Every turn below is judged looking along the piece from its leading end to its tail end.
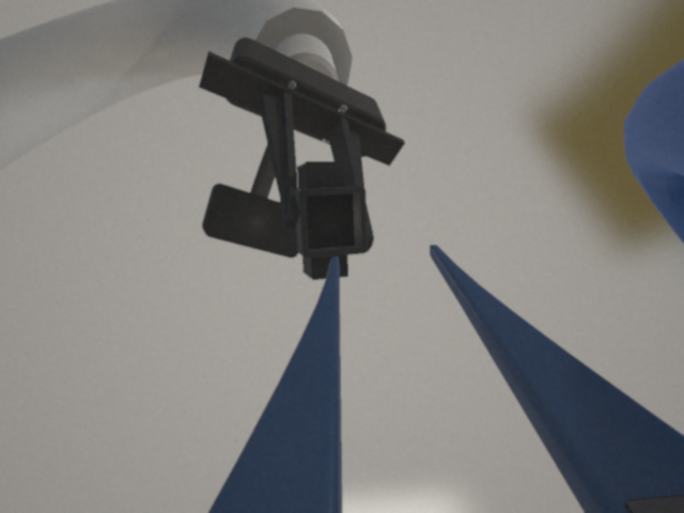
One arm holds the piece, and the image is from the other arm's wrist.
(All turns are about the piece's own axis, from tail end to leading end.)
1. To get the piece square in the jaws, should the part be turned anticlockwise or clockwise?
Clockwise

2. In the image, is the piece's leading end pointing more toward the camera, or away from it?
Toward
